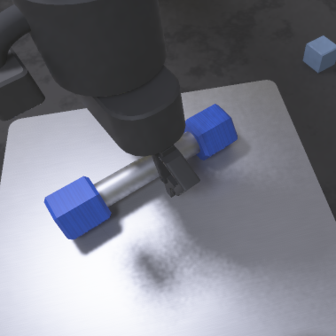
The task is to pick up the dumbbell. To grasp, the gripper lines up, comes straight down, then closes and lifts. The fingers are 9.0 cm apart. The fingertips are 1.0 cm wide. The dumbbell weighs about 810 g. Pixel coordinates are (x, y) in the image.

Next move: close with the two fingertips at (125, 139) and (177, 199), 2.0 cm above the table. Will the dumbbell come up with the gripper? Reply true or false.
true
